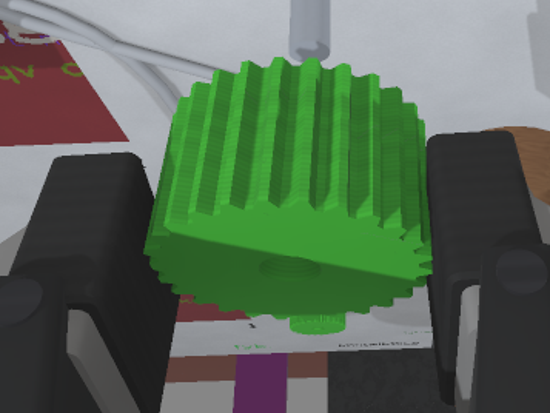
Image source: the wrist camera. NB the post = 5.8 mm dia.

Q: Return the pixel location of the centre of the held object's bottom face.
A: [300, 135]

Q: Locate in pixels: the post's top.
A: [309, 52]

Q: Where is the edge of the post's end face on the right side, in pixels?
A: [330, 52]

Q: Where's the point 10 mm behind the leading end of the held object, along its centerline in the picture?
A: [295, 205]

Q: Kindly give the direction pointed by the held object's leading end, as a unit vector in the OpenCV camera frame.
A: [0.00, -0.76, 0.65]

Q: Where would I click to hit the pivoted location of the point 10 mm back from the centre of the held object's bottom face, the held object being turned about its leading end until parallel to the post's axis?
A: [298, 208]

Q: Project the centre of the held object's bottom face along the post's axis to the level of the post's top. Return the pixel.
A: [302, 54]

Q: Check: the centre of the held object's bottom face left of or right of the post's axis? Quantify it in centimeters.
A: Left, 0.09 cm

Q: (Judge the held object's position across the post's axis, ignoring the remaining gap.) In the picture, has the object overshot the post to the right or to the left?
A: It has overshot to the left.

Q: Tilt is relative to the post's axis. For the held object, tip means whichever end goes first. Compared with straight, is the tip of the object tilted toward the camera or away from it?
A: The tip is tilted 6° away from the camera.

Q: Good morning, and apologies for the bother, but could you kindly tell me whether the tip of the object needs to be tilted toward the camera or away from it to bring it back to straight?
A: Toward

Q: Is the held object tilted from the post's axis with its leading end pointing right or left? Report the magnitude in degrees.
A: Right, 2 degrees

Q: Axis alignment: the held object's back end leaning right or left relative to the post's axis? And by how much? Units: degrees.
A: Left, 2 degrees
